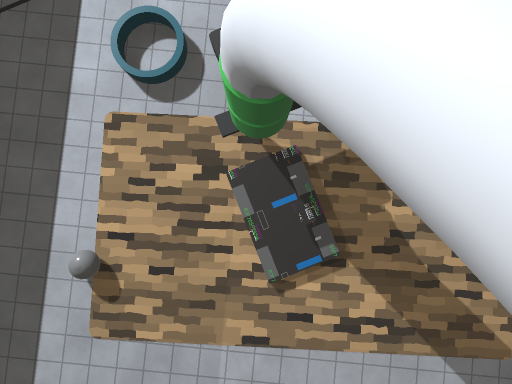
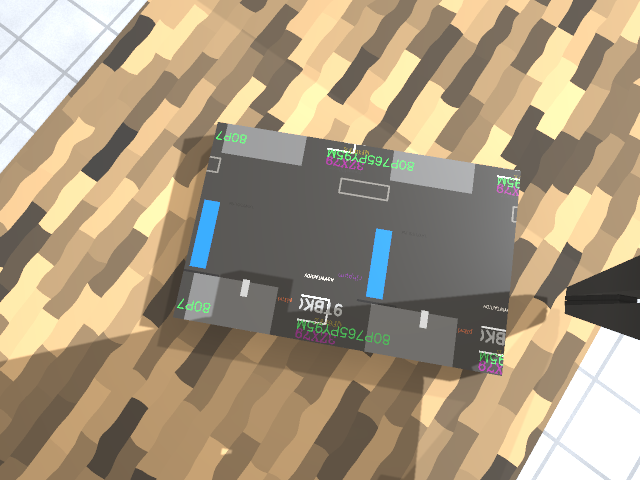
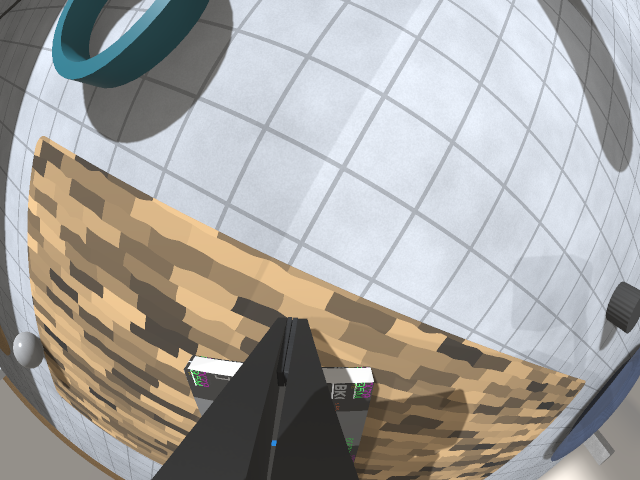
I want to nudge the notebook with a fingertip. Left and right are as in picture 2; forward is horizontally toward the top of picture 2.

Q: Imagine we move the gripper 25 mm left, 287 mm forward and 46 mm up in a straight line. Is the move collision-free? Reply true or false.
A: true
